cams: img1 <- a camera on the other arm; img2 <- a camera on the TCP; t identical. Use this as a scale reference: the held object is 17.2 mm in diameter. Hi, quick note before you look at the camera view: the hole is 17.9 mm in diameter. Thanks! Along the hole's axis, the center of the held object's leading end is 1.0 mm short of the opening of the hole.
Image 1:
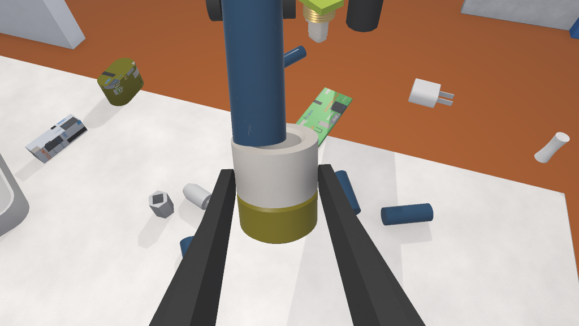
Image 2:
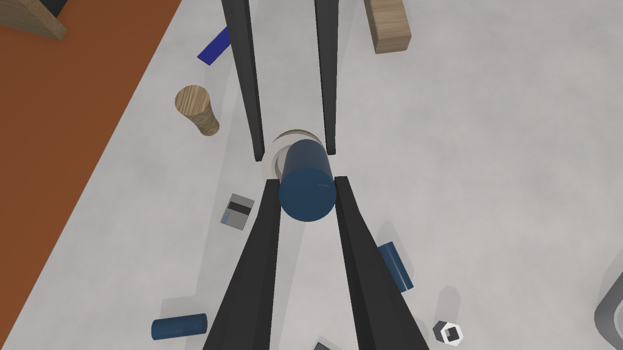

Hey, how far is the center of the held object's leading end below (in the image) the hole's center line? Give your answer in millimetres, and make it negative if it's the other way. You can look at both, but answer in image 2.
-3.9
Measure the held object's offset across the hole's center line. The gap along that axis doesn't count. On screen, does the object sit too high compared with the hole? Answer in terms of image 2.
Yes
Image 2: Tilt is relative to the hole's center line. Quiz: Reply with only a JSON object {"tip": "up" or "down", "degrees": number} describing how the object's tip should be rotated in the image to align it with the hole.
{"tip": "down", "degrees": 6}
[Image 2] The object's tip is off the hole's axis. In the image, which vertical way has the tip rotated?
Up
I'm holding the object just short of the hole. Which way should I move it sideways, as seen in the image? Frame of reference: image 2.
Left.
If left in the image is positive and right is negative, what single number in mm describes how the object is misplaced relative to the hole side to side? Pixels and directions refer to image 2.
-4.5 mm
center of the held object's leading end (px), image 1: (259, 138)
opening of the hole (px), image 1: (274, 137)
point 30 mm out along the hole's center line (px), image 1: (270, 42)
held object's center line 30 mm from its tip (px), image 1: (254, 39)
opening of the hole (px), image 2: (295, 168)
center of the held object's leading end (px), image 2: (306, 159)
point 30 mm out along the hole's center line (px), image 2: (293, 182)
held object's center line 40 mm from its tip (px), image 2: (307, 190)
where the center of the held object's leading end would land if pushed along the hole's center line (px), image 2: (306, 159)
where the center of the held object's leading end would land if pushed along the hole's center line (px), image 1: (260, 141)
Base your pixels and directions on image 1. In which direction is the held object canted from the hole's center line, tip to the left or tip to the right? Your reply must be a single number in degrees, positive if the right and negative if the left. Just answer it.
-1
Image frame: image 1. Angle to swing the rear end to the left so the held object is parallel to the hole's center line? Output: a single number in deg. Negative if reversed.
1
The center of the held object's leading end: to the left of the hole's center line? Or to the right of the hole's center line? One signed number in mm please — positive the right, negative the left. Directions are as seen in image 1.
-4.9
